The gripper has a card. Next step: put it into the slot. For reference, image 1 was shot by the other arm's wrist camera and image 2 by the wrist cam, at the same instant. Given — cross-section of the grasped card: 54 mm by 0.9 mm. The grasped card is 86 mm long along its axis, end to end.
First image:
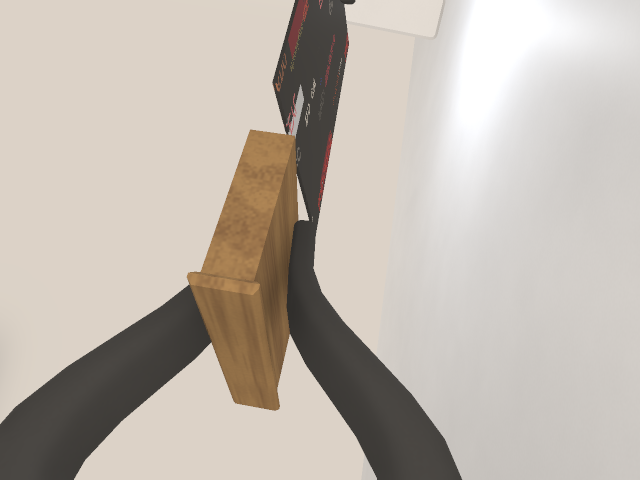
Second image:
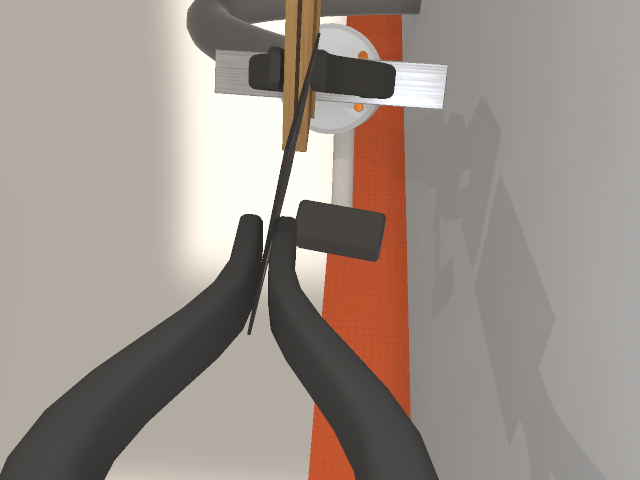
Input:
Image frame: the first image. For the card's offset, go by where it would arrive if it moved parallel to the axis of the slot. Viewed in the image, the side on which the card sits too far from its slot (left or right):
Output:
Right
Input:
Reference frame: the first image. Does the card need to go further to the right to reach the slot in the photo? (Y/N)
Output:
N
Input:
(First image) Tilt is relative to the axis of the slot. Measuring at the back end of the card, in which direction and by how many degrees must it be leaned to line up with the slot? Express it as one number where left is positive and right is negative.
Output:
-2°
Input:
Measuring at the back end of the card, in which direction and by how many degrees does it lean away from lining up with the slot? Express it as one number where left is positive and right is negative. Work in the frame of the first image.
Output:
+2°
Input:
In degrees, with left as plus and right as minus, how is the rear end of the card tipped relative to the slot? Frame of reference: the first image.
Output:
+2°
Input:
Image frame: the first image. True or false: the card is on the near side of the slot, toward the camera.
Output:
True
